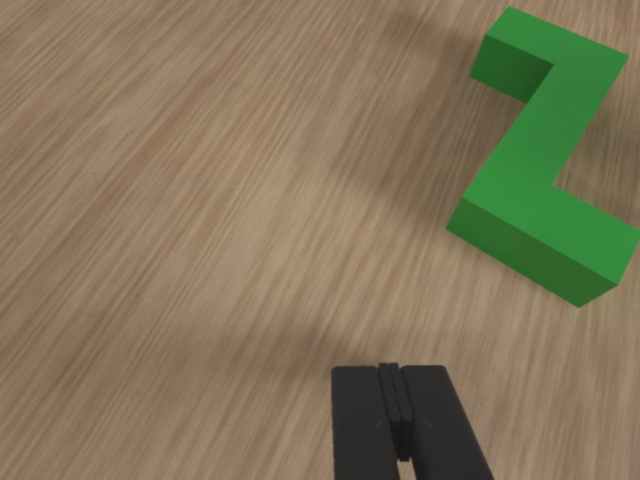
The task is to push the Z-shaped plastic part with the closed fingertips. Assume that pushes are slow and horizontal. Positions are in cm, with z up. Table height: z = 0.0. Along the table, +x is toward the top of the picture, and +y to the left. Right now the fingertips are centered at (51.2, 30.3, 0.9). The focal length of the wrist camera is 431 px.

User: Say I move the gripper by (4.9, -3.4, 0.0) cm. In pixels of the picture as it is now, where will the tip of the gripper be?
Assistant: (496, 199)

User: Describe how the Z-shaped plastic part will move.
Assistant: It slides along with almost no turn.

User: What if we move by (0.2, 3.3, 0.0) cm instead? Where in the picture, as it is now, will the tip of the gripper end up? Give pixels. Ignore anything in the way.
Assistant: (243, 370)

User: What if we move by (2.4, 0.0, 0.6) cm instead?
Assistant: (383, 274)

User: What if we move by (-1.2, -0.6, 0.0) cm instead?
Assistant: (420, 439)

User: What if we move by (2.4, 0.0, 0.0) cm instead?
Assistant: (380, 285)
